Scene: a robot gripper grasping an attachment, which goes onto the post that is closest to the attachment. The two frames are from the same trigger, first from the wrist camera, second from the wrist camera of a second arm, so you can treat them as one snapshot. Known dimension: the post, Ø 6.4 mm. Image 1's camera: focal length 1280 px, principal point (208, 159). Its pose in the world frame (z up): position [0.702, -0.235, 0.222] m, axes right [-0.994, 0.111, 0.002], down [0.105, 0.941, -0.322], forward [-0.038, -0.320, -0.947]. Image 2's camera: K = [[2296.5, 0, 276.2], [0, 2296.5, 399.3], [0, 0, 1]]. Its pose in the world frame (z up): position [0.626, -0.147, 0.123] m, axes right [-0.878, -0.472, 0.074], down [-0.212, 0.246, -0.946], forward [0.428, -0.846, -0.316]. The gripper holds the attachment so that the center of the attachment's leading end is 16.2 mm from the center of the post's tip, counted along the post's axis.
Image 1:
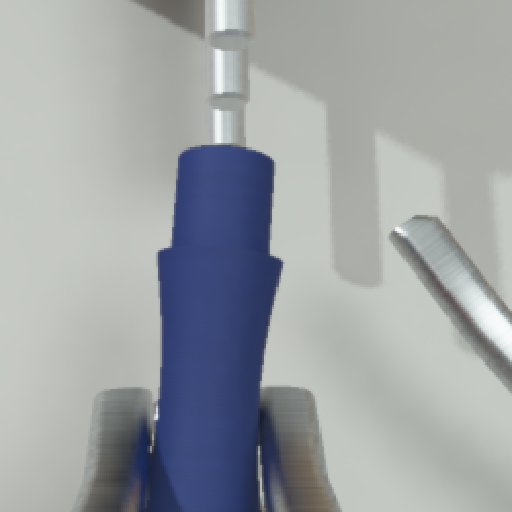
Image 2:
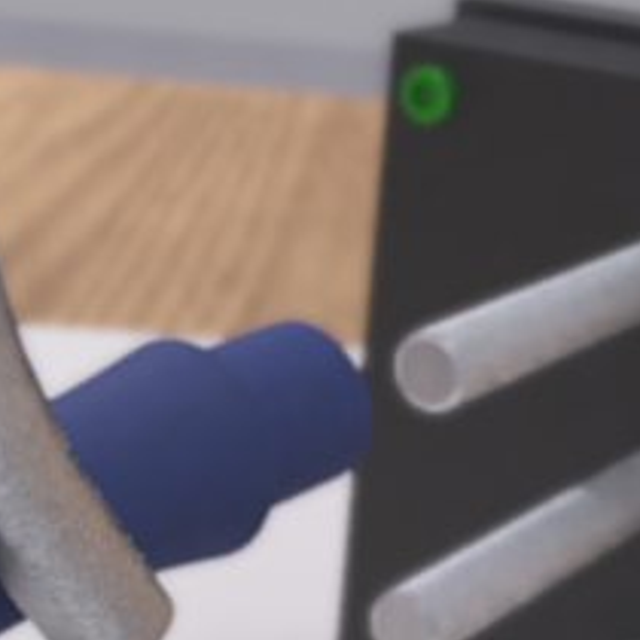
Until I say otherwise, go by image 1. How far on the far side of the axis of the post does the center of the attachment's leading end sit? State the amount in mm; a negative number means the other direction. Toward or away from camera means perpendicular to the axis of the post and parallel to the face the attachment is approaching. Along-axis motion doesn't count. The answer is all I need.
-1.4
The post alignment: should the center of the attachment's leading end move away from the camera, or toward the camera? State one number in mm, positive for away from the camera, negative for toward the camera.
+1.4
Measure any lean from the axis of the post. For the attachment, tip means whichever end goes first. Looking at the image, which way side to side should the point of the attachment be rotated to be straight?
Left
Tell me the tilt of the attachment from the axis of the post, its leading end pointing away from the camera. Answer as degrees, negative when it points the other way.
-3
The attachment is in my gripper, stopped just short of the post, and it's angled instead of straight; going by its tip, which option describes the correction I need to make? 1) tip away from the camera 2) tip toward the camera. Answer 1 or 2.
1
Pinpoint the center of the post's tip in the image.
(230, 43)
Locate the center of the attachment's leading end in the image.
(227, 158)
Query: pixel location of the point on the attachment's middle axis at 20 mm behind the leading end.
(215, 317)
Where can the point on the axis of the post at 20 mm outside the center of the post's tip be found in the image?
(233, 190)
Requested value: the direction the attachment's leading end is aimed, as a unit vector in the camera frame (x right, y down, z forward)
[0.08, -0.96, 0.27]
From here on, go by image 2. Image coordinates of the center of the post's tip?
(427, 372)
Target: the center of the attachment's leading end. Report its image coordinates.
(305, 400)
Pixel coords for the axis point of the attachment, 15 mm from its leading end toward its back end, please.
(165, 458)
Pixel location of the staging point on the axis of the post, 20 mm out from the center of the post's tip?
(282, 434)
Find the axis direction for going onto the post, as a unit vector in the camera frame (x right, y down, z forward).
[0.56, -0.22, 0.80]
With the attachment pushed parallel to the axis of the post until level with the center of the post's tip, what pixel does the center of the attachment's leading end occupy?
(421, 353)
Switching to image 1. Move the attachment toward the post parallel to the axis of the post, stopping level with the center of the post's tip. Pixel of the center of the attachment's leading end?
(225, 39)
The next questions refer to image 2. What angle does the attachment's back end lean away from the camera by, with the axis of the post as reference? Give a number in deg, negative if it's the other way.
+6
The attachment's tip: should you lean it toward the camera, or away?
away
